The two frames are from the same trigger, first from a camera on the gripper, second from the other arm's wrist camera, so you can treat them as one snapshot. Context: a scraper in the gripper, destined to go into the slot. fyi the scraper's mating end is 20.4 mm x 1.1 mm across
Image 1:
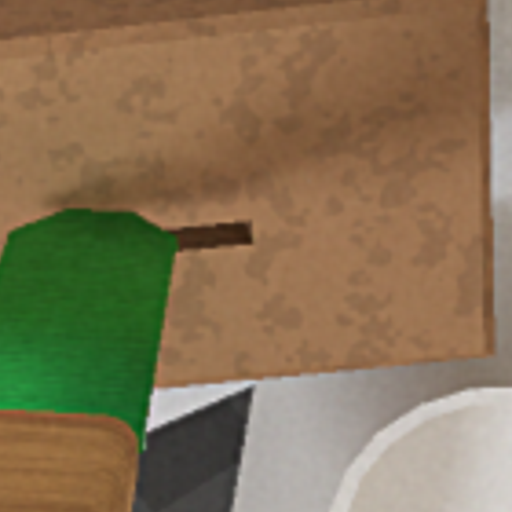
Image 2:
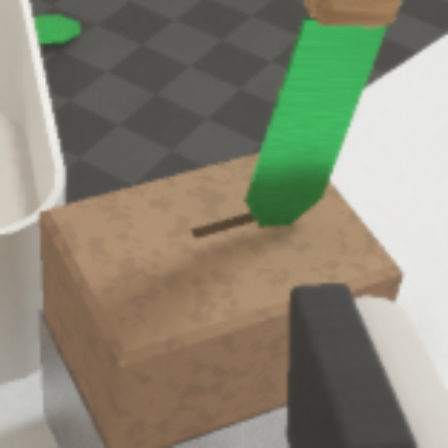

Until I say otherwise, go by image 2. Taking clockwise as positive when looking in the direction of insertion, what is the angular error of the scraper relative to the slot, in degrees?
5°

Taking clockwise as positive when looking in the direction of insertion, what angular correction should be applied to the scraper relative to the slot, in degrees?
-5°

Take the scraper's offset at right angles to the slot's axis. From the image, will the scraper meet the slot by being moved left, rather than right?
Yes

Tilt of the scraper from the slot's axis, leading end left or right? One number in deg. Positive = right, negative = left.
-8

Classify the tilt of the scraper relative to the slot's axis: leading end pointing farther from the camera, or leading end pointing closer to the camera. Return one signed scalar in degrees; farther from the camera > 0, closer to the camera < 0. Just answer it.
-5
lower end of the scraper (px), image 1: (100, 211)
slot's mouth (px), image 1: (163, 241)
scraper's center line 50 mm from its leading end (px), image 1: (46, 409)
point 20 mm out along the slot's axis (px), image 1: (181, 311)
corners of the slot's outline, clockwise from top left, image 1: (73, 239), (252, 220), (254, 244), (75, 262)
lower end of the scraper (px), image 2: (274, 225)
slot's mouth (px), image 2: (235, 221)
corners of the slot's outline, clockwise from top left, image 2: (189, 229), (273, 205), (280, 214), (195, 238)
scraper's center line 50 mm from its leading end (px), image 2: (338, 45)
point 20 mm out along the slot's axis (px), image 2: (243, 157)
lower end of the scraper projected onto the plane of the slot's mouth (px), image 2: (274, 228)
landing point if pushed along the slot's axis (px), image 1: (99, 209)
